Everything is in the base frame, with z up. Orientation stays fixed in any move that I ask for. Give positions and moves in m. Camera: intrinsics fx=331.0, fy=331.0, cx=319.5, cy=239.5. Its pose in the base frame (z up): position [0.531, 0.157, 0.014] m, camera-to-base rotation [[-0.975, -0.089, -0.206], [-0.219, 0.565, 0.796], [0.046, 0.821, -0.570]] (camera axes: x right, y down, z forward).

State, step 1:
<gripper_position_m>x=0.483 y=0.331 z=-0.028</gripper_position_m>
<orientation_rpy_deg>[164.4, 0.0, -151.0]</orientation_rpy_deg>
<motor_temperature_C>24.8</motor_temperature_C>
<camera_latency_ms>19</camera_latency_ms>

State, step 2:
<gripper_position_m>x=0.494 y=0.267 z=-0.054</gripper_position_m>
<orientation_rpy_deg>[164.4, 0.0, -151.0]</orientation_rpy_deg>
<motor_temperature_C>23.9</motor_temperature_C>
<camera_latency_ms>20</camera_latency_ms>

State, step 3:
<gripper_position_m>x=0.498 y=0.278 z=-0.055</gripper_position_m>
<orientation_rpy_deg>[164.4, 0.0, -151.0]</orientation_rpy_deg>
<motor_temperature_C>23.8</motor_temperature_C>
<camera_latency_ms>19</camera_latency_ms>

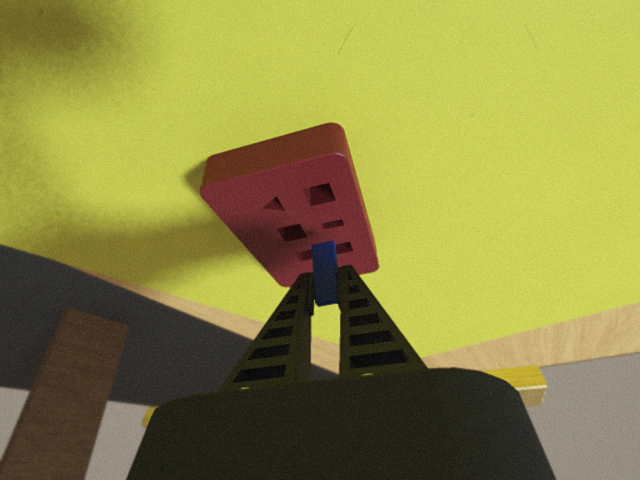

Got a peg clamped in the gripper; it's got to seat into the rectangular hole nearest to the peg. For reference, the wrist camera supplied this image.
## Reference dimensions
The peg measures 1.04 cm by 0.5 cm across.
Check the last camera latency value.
19 ms
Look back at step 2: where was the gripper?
x=0.494 y=0.267 z=-0.054
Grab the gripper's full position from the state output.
x=0.498 y=0.278 z=-0.055
